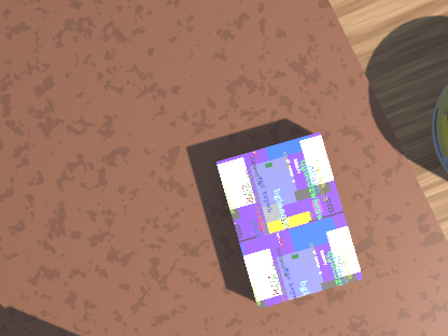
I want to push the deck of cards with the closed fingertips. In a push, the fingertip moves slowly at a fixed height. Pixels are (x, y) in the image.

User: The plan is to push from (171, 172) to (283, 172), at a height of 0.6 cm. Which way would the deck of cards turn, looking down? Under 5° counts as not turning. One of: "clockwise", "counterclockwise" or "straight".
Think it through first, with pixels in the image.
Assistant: In the image, it goes mostly right.
The center of mass is at (288, 219).
The push's line passes above the center of mass.
Pushing right, above the center of mass, turns it clockwise.
Answer: clockwise
